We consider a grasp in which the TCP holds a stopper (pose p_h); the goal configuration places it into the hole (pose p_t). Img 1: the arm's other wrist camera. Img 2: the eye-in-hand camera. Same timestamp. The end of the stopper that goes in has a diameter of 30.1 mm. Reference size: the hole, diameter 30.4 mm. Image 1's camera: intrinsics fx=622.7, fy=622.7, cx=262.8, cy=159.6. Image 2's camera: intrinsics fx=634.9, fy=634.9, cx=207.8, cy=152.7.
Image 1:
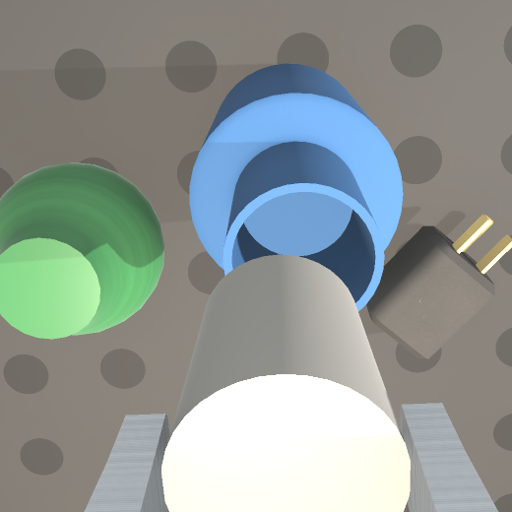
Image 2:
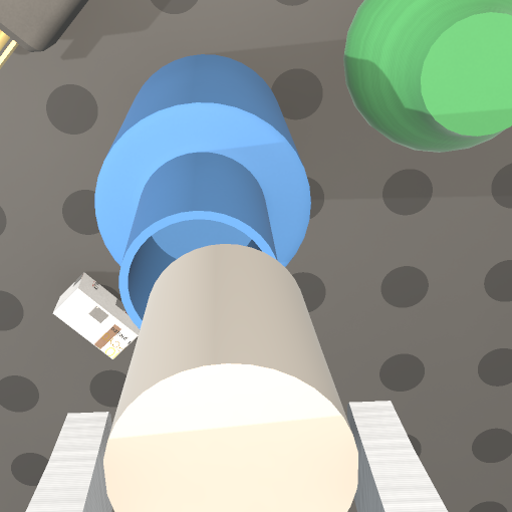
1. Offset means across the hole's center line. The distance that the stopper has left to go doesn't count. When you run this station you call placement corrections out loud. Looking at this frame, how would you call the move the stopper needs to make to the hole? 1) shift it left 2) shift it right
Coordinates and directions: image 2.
1

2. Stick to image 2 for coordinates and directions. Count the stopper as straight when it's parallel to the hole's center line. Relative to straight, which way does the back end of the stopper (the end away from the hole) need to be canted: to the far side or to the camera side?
Far side

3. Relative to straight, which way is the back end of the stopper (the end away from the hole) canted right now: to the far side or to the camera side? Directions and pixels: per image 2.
Camera side

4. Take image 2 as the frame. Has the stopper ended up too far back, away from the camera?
No

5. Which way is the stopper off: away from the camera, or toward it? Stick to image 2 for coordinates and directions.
toward

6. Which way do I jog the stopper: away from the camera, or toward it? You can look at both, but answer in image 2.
away
